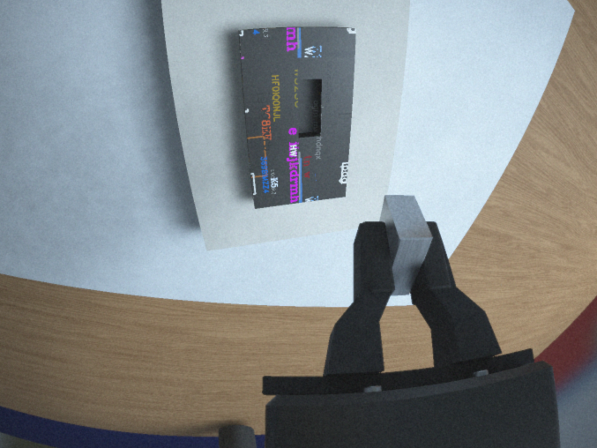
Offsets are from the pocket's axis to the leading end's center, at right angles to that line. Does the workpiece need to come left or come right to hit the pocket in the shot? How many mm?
Left, 16.5 mm
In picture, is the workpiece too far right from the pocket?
Yes
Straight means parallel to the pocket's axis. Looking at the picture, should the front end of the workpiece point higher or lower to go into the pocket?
lower
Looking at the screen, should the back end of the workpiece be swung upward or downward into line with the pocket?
upward
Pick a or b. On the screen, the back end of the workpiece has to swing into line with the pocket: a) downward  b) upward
b
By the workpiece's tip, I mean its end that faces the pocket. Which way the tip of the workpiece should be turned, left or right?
It should be turned to the left.
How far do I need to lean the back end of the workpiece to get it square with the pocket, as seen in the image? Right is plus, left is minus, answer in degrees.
13°
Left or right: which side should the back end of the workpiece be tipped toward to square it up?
Right
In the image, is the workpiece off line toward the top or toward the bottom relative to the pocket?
Toward the bottom
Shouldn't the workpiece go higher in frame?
Yes
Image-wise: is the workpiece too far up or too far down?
Too far down
